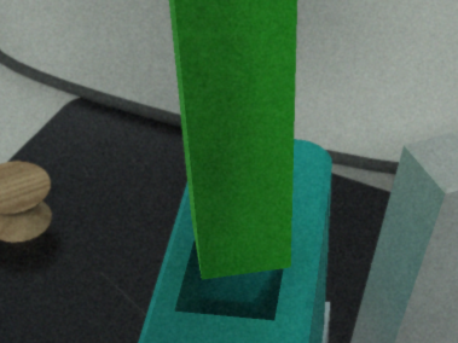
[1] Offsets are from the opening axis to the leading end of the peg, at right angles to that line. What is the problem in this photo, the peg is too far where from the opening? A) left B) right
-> B
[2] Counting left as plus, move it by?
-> 2 mm
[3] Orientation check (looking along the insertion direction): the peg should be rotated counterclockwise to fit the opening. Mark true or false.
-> False
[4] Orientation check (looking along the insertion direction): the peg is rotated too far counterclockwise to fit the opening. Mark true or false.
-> True
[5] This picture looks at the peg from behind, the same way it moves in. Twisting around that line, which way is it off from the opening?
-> Counterclockwise.
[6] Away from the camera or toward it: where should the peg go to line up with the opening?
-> Toward it
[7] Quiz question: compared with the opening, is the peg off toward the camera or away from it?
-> Away from it
